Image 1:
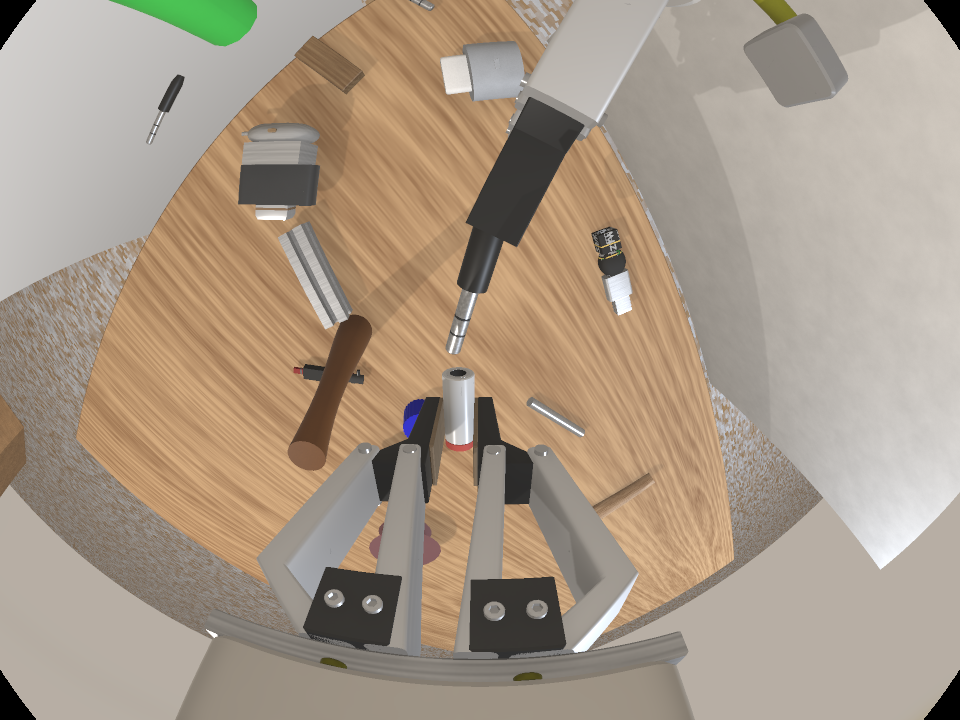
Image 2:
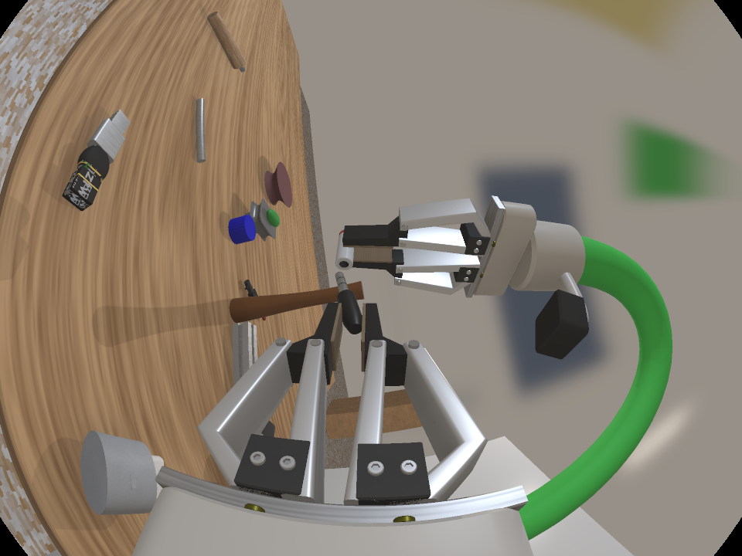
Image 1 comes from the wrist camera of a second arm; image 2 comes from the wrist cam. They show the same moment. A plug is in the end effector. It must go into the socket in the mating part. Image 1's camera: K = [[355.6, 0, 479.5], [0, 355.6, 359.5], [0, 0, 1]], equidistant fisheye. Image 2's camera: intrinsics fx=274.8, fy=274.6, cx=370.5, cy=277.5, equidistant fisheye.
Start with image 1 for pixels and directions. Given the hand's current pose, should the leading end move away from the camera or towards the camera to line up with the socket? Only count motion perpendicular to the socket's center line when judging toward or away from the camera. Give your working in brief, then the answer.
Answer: Image 1: leading end at [452, 351], socket at [458, 373]
Image 2: leading end at [339, 274], socket at [344, 264]
Let g be the gap along the axis, d the offset away from image 1's camera, and s the offset to the right in image 1
s ≈ -2.1 mm
In image 1 it looks 9.0 mm out along the axis: 0.91 g + 0.41 d = 9.0
In image 2 it looks -2.7 mm across the axis (right is positive): -0.98 d - 0.2 s = -2.7
Solving: g = 8.5 mm, d = 3.2 mm
Final answer: towards

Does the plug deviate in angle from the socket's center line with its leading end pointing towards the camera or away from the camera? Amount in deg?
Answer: away, 15°

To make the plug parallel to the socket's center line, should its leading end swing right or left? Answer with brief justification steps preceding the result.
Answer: Leading end at [452, 351]
30 mm back along its center line: [472, 285]
If it were straight, that would be at [450, 277]
The difference has a component of 20.9 px right
At about 2.68 px/mm, that's 20.9 / 2.68 = 7.8 mm
Its back end leans asin(7.8 / 30) = 15° that way, so its leading end points left
Final answer: right
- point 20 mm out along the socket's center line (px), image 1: [457, 325]
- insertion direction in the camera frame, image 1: [0.00, 0.93, 0.37]
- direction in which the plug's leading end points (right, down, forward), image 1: [-0.28, 0.78, 0.56]
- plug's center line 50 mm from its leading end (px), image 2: [351, 316]
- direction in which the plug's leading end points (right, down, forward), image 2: [-0.24, -0.48, 0.84]
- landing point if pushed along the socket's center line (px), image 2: [340, 266]
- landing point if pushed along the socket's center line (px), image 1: [452, 370]
